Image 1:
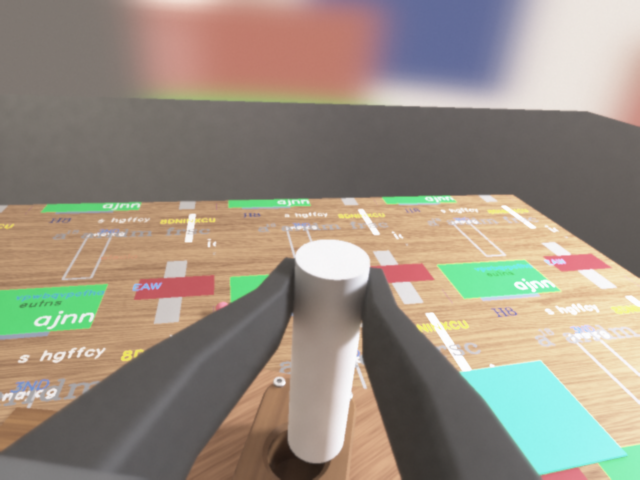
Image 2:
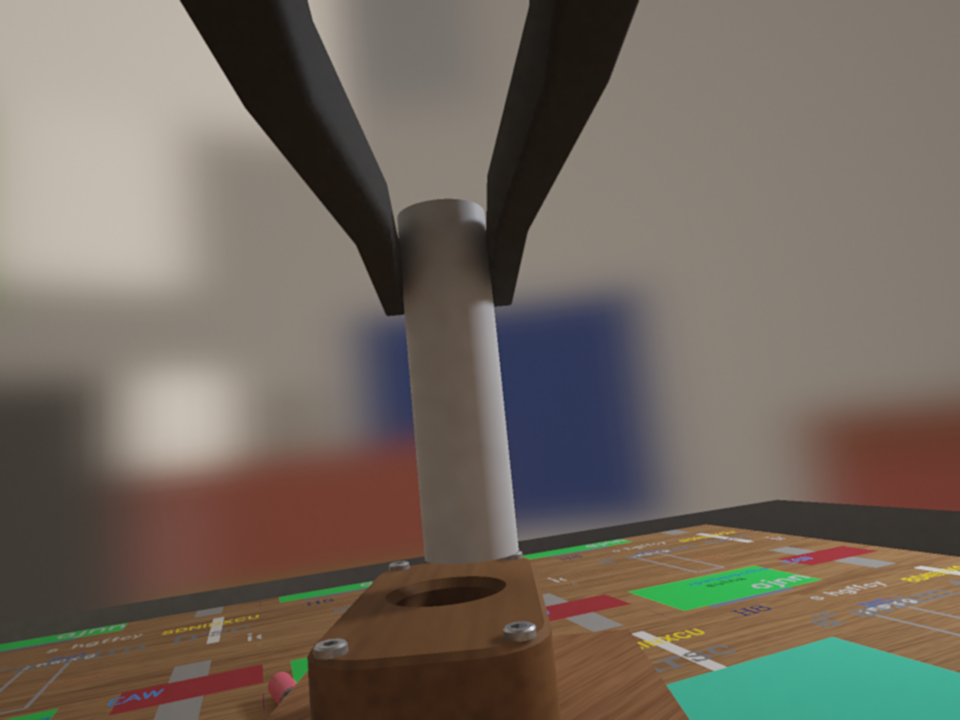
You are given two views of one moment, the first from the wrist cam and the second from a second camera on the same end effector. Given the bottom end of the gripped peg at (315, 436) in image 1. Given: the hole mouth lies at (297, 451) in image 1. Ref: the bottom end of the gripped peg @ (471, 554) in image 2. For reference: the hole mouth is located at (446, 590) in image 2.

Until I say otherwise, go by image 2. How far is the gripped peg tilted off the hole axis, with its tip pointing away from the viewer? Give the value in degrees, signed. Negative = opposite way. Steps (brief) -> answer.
If it were straight, the gripped peg would be seen about 80° from end-on
It's seen about 80° from end-on
Its tail end leans 80 - 80 = 0°
Final answer: 0
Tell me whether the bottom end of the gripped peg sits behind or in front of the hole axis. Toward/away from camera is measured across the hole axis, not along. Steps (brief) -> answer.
Image 2: tip at (471, 554), hole at (446, 590)
Image 1: tip at (315, 436), hole at (297, 451)
Let g be the gap along the axis, d the offset away from image 2's camera, and s the offset to the right in image 2
s ≈ 6.5 mm
In image 2 it looks 7.1 mm out along the axis: 0.98 g + 0.21 d = 7.1
In image 1 it looks 5.4 mm out along the axis: 0.55 g + 0.83 d - 0.07 s = 5.4
Solving: g = 6.7 mm, d = 2.6 mm
Final answer: Behind
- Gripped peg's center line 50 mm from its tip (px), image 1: (325, 338)
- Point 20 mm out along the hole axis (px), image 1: (299, 417)
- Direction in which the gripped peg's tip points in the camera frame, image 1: [-0.07, 0.87, 0.49]
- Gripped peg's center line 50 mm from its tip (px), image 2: (451, 339)
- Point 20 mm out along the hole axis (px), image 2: (438, 498)
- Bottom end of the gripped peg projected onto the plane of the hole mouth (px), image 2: (474, 584)
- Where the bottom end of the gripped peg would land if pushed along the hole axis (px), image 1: (314, 447)
